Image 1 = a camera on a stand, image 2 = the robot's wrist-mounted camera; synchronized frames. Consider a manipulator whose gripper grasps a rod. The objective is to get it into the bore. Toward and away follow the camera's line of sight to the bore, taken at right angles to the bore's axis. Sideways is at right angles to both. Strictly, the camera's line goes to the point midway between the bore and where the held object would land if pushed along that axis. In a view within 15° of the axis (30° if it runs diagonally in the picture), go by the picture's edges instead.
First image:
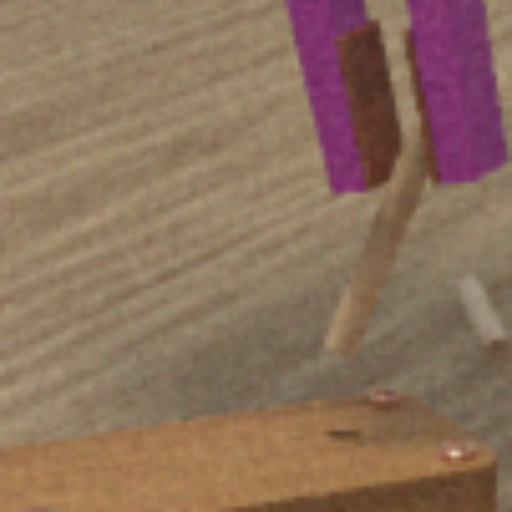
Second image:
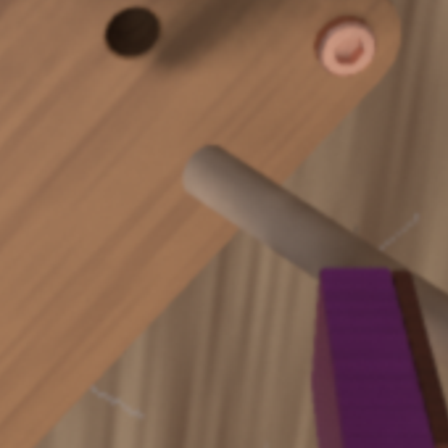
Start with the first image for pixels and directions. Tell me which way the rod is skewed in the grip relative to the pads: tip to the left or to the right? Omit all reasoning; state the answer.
left
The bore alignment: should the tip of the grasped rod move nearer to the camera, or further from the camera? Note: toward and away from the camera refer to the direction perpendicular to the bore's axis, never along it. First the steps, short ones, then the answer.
The first image: tip at x=340, y=347, bore at x=344, y=433
The second image: tip at x=204, y=169, bore at x=133, y=33
Let g be the gap along the axis, d the offset away from the first image's camera, and s the offset to the right in the first image
s ≈ -0.1 mm
In the first image it looks 11.7 mm out along the axis: 0.95 g + 0.32 d = 11.7
In the second image it looks 12.5 mm out along the axis: 0.52 g - 0.85 d - 0.05 s = 12.5
Solving: g = 14.3 mm, d = -5.9 mm
Answer: further
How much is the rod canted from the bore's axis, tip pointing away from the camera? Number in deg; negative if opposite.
+11
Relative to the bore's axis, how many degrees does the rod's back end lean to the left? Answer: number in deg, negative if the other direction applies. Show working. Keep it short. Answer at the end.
Tip at x=340, y=347
30 mm back along its center line: x=417, y=159
If it were straight, that would be at x=332, y=131
The difference has a component of 83.0 px to the right
At about 7.53 px/mm, that's 83.0 / 7.53 = 11.0 mm
Its back end leans asin(11.0 / 30) = 22° that way, so its tip points to the left
Answer: -22
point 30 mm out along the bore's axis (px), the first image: x=336, y=224
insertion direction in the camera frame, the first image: [0.00, 0.90, 0.43]
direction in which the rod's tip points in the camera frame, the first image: [-0.38, 0.76, 0.52]
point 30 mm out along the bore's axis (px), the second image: x=227, y=221
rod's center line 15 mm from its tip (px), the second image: x=328, y=251
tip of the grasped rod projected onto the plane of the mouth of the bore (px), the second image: x=161, y=84
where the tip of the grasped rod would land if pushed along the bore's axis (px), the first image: x=344, y=447
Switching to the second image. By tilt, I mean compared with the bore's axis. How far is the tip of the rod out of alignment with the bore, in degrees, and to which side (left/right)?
22 degrees, left
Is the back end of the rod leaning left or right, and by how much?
Right, 22°
